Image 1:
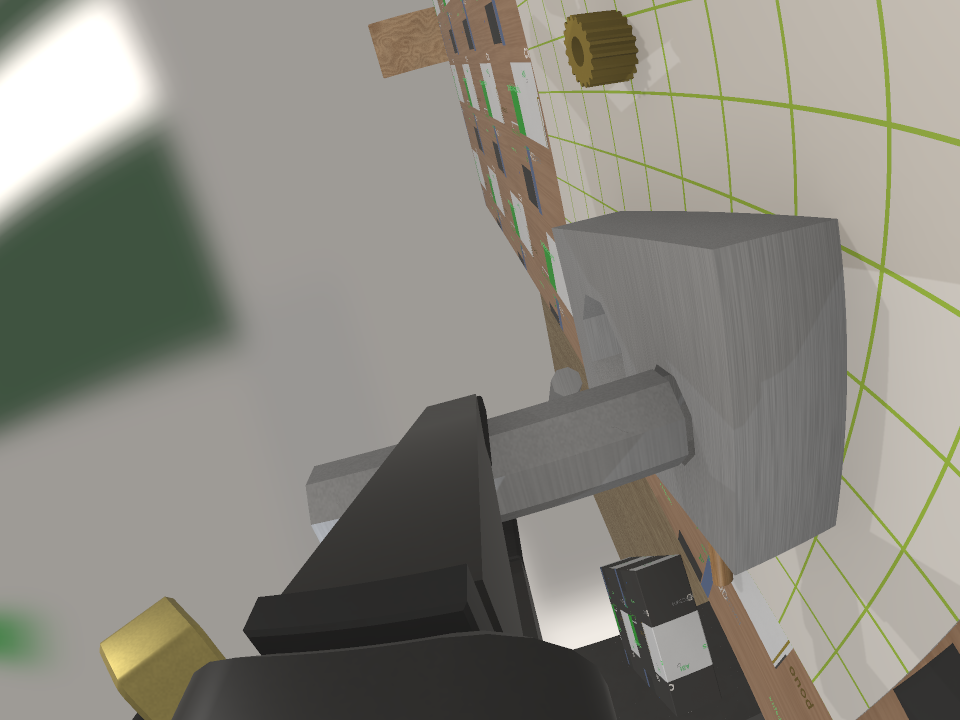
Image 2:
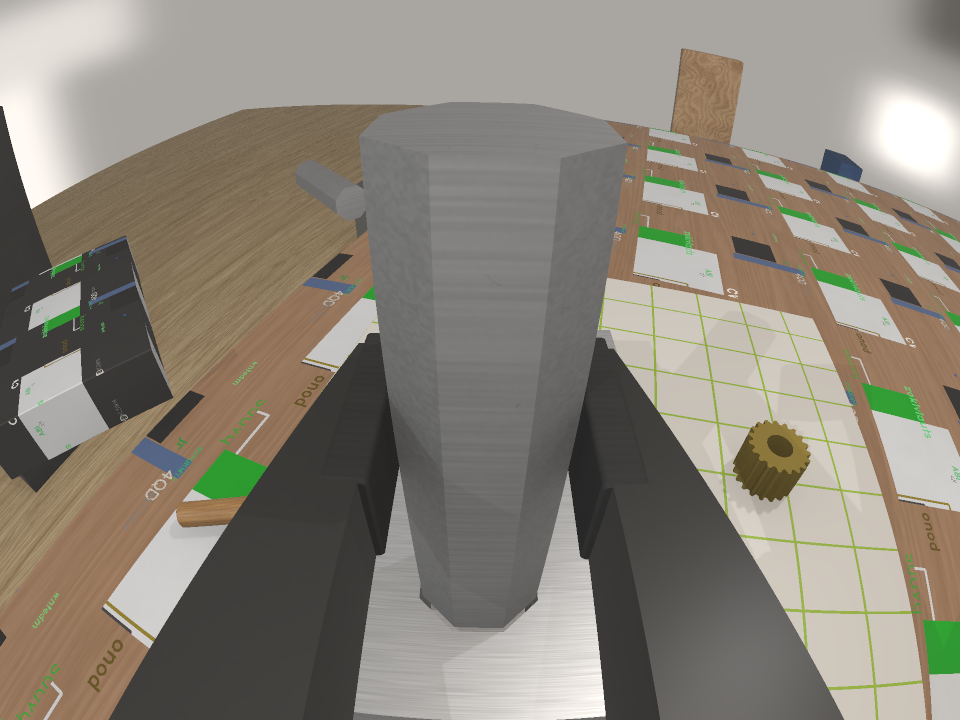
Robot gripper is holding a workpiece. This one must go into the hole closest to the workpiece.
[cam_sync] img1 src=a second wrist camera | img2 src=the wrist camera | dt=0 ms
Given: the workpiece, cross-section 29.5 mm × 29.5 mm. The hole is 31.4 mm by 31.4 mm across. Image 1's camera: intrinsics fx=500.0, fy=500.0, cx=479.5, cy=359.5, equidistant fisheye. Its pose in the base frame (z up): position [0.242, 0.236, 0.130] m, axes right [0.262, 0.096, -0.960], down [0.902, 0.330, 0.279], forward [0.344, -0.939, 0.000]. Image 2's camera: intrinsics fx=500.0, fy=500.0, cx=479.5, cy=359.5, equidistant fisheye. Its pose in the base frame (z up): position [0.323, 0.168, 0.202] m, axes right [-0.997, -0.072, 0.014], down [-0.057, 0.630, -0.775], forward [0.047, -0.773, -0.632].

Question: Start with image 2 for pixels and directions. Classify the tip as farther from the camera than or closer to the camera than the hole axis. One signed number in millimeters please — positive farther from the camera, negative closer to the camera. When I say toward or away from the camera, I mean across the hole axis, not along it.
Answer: -0.5
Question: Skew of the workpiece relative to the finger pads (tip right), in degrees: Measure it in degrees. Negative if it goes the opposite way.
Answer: 0
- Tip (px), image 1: (666, 417)
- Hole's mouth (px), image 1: (671, 415)
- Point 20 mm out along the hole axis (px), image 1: (613, 434)
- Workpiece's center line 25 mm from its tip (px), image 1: (592, 441)
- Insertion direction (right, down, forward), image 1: [0.96, -0.28, 0.00]
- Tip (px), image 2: (479, 577)
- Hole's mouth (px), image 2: (479, 578)
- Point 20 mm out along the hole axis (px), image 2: (480, 543)
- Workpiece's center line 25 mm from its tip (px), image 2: (481, 530)
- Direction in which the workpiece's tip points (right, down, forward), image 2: [-0.01, 0.77, 0.63]
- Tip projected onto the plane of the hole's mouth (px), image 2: (479, 580)
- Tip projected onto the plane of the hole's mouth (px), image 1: (672, 415)
